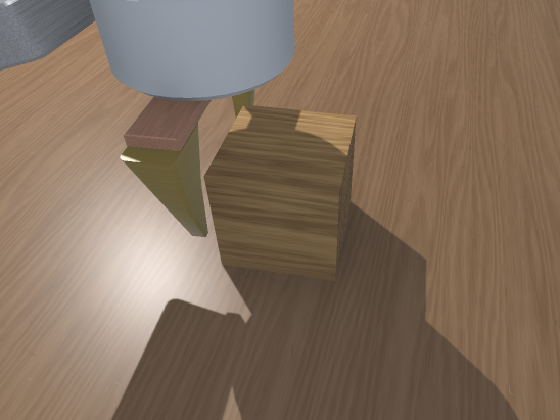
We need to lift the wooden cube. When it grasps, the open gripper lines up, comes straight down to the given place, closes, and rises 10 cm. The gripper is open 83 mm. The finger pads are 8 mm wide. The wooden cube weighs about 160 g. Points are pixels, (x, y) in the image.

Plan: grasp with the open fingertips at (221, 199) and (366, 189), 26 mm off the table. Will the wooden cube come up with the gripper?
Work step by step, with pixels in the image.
Way in: clear.
The fingers overlap it by 39 mm from their tips.
Width at the pads: 69 mm
Once gripped, the pads press on it about 15° from head-on.
Weight: about 160 g
Center of mass: (288, 190), 4 mm horizontally from the middle of where it's gripped
The pads can hold that.
Answer: Yes.
